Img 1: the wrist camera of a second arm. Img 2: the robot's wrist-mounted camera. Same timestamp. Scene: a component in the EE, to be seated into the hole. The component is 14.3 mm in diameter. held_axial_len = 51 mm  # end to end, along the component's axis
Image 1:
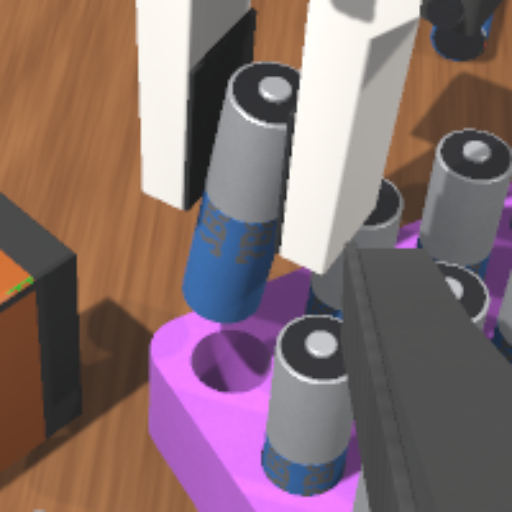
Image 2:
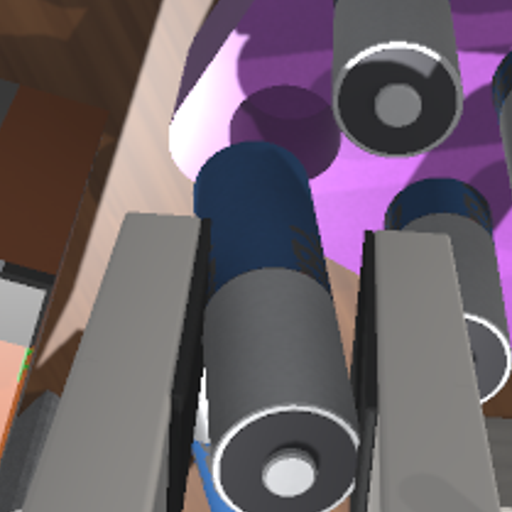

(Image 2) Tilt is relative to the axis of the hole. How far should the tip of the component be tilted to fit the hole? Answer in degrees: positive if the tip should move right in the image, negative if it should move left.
+7°
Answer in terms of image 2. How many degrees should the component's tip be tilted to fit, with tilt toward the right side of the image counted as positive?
7°
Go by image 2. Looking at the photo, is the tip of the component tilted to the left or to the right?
To the left.
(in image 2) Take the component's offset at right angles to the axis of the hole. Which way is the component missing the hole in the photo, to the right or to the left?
It's missing it to the left.
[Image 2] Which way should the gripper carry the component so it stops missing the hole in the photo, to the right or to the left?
It should carry it to the right.
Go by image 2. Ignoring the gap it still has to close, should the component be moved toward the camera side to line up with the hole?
No
